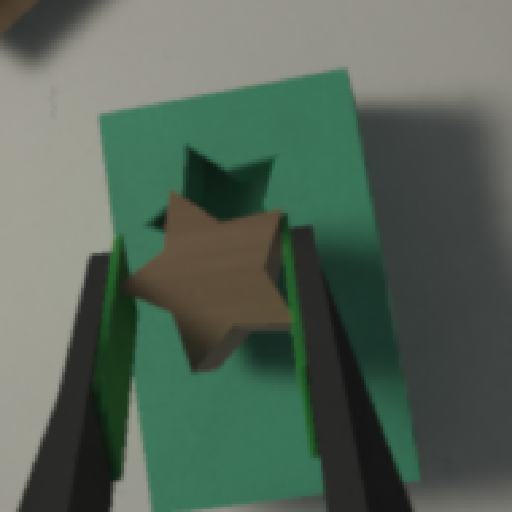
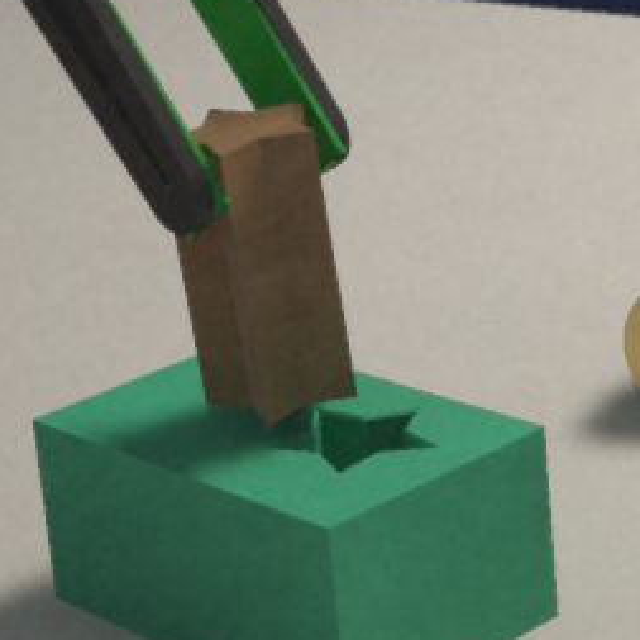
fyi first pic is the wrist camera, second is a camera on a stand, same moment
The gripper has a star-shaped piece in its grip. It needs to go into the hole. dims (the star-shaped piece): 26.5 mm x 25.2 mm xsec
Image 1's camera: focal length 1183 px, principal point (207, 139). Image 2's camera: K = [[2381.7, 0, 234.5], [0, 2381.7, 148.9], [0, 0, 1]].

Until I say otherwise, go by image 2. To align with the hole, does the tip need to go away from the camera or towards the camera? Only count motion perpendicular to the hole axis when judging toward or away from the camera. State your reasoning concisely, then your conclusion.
Tip at (287, 389), hole at (354, 436)
Gap along the axis ≈ 4.9 mm
Pushed straight in, it lands at (289, 416)
Its miss has a component of 25.7 px away from the camera
Scale that way ≈ 2.24 px/mm
Offset = 25.7 / 2.24 = 11.5 mm
Final answer: towards
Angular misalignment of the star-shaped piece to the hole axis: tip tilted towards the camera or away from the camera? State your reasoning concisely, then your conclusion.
If it were straight, the star-shaped piece would be seen about 69° from end-on
It's seen about 66° from end-on
Its tail end leans 69 - 66 = 3° towards the camera, so its tip points away from the camera
Final answer: away
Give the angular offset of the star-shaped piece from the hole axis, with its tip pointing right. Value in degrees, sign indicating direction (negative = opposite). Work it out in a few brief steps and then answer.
Tip at (287, 389)
30 mm back along its center line: (258, 226)
If it were straight, that would be at (269, 221)
The difference has a component of 12.1 px left
At about 6.02 px/mm, that's 12.1 / 6.02 = 2.0 mm
Its tail end leans asin(2.0 / 30) = 4° that way, so its tip points right
Final answer: 4
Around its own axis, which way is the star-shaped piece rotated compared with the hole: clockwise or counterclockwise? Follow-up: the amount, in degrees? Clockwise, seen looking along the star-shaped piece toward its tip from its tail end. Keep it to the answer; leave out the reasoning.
clockwise, 1°
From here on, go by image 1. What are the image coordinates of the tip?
(232, 293)
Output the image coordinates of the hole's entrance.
(221, 212)
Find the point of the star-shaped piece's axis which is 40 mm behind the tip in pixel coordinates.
(214, 279)
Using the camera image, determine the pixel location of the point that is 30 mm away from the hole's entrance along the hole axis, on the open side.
(191, 193)
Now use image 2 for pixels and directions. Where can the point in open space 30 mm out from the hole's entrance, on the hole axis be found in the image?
(338, 264)
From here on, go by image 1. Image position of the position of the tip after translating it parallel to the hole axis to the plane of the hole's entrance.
(236, 294)
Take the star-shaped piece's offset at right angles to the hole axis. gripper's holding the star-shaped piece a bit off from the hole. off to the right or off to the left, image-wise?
to the right
